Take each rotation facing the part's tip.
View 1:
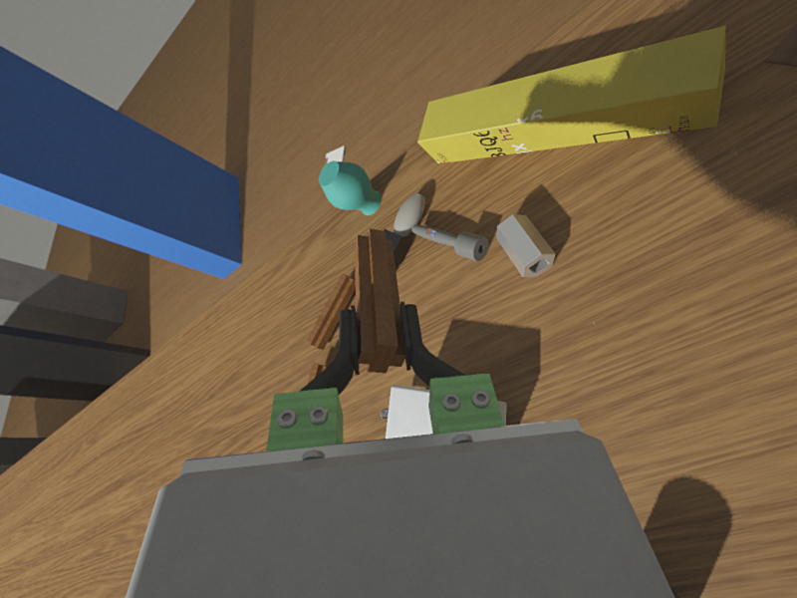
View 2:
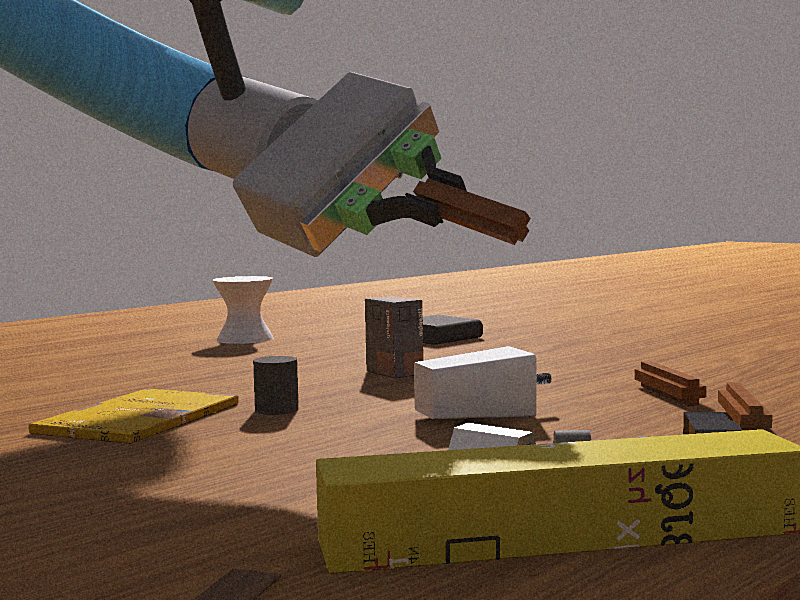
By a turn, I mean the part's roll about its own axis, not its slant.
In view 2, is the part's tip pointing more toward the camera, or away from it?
Toward
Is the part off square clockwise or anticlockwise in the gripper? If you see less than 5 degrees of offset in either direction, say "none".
Anticlockwise
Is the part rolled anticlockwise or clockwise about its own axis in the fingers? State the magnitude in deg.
Anticlockwise, 16.5 degrees
